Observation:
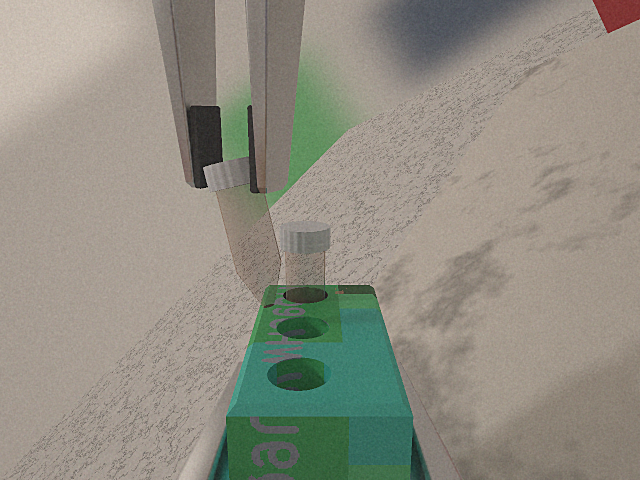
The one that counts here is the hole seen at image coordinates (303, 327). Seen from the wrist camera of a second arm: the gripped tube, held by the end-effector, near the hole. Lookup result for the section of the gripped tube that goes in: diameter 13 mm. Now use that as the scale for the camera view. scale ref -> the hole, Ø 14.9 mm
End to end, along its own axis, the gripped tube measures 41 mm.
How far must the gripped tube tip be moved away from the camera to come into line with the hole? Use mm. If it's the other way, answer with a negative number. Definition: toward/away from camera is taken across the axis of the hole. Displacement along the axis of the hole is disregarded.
-3
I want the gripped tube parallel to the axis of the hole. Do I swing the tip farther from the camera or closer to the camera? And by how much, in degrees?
Farther, 8 deg
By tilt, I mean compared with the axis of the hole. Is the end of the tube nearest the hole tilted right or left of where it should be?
right
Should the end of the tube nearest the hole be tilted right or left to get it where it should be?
left
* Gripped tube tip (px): (268, 305)
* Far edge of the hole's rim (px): (301, 316)
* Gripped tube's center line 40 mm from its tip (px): (233, 166)
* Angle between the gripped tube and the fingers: 14 deg
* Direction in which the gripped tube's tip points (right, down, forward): [0.22, 0.97, 0.14]
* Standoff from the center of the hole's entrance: 5 mm
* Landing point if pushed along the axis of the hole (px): (269, 323)
